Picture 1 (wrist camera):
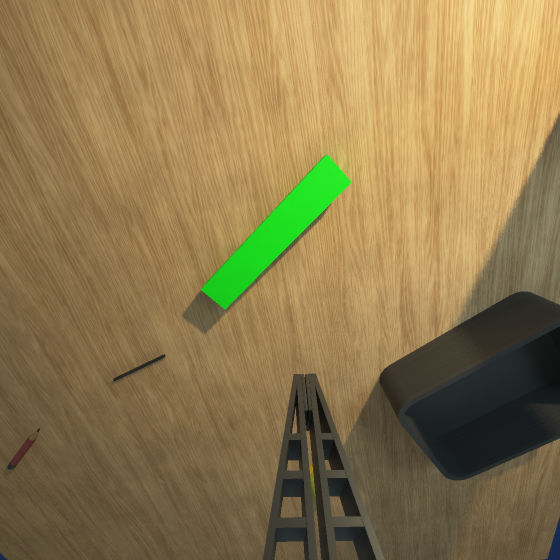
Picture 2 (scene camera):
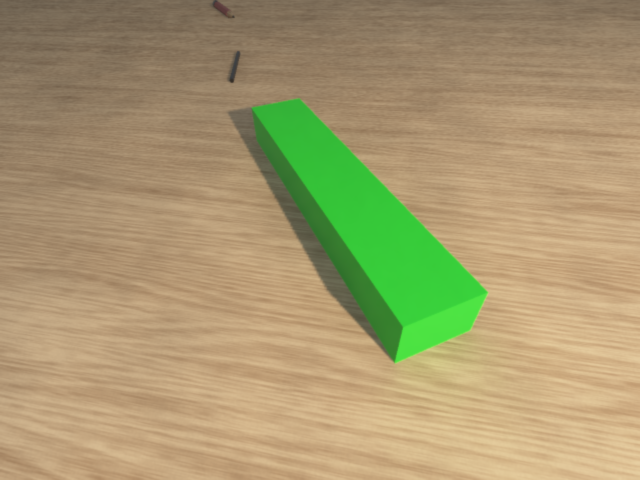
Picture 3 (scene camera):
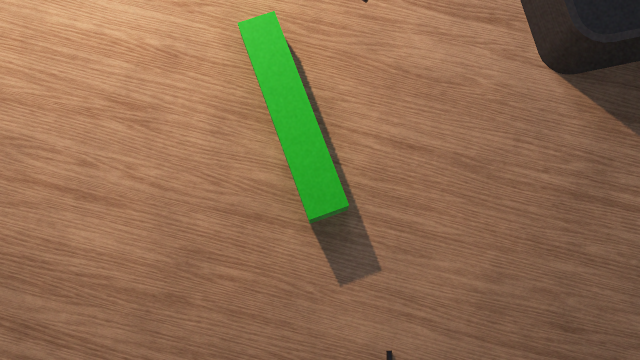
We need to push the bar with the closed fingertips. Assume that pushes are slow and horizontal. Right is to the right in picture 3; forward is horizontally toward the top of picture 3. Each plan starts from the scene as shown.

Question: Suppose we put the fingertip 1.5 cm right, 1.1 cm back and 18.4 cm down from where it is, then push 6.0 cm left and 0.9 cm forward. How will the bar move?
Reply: It slides along with almost no turn.

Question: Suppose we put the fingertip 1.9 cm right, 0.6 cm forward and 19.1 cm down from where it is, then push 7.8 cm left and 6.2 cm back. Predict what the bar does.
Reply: It slides, and turns clockwise by about 35° (seen from above).

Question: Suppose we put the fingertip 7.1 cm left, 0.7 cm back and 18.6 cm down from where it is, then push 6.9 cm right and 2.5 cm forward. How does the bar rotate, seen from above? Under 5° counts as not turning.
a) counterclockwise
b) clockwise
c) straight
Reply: b

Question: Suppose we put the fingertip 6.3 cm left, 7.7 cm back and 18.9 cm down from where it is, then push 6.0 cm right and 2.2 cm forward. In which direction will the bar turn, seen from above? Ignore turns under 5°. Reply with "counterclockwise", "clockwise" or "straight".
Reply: counterclockwise

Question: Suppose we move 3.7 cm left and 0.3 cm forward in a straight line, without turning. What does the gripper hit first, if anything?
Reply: Nothing

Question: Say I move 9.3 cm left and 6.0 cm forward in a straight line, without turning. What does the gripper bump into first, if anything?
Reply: Nothing
